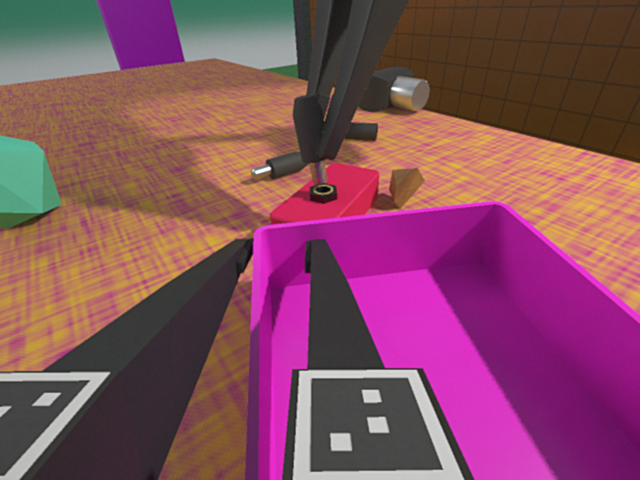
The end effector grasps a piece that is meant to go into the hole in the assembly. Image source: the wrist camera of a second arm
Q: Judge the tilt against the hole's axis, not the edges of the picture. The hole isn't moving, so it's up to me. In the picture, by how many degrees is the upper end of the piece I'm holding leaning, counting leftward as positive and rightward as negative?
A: 8°

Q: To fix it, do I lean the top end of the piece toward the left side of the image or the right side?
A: Right side

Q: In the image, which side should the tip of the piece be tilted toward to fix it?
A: Left

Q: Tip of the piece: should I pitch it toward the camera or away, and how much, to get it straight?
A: Away, 5°

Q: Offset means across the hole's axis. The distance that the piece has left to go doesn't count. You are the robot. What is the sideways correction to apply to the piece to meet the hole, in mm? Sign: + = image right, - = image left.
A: +1.3 mm

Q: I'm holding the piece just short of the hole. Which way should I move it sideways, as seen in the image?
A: Right.
